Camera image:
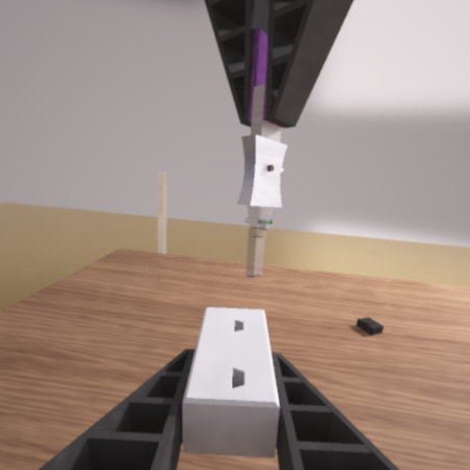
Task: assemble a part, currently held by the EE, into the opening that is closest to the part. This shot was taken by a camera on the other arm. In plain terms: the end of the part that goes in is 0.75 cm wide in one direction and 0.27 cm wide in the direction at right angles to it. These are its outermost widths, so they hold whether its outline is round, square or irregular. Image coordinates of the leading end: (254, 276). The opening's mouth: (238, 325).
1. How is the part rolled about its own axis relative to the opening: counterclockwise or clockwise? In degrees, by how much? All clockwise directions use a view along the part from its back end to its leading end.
42° clockwise
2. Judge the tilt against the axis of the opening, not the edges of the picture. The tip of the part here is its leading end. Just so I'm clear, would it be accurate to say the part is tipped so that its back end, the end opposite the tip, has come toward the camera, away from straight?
No
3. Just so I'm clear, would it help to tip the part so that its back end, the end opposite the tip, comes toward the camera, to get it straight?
Yes
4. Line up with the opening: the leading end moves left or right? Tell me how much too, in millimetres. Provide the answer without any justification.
5 mm left
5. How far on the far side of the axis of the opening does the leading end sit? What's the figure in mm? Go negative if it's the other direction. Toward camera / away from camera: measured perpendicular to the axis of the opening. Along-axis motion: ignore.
-1
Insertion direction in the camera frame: [-0.04, 0.96, 0.27]
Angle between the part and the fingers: 0°
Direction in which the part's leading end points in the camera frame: [-0.07, 0.99, 0.14]
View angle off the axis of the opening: 60°
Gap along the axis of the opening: 21 mm
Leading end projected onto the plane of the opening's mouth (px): (251, 328)
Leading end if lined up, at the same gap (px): (241, 273)
